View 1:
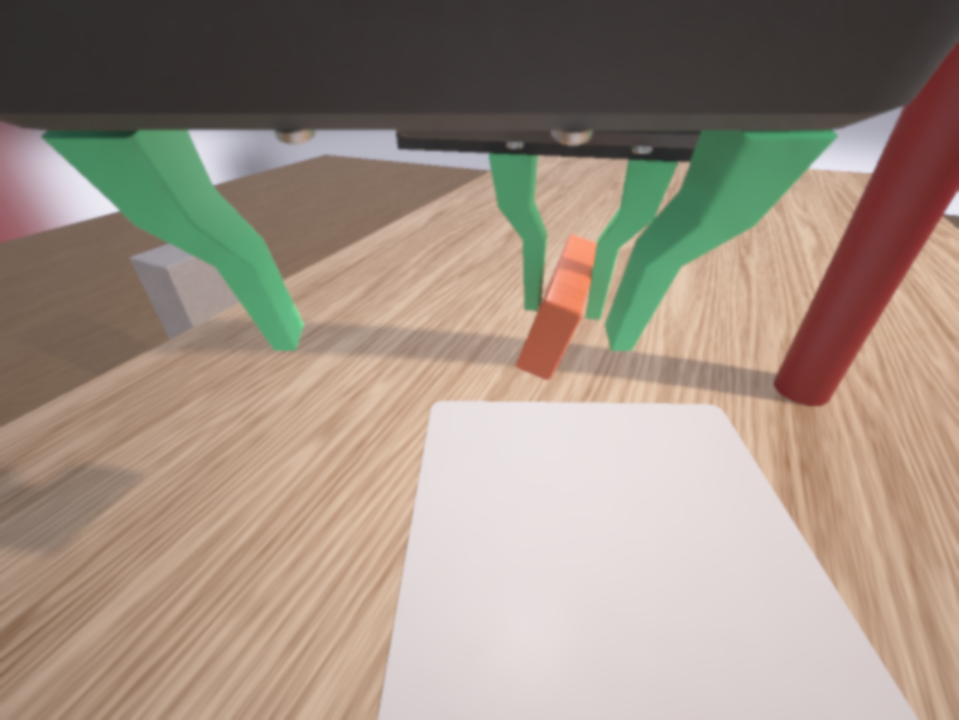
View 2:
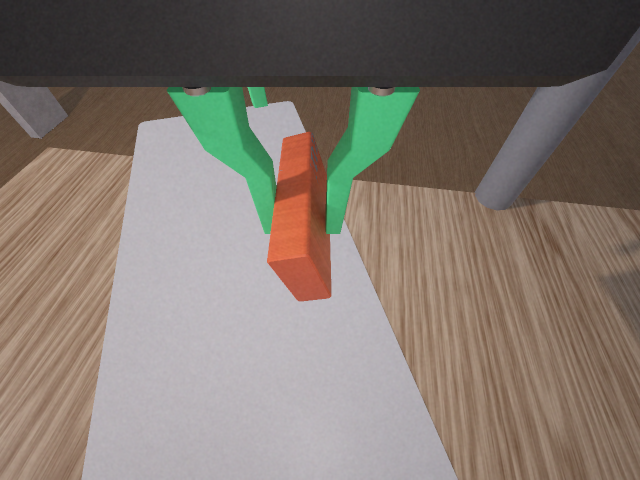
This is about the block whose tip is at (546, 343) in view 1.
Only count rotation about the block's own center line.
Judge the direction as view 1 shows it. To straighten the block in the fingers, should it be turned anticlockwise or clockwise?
Anticlockwise

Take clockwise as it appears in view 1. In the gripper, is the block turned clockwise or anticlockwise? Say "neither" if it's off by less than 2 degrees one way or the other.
Clockwise
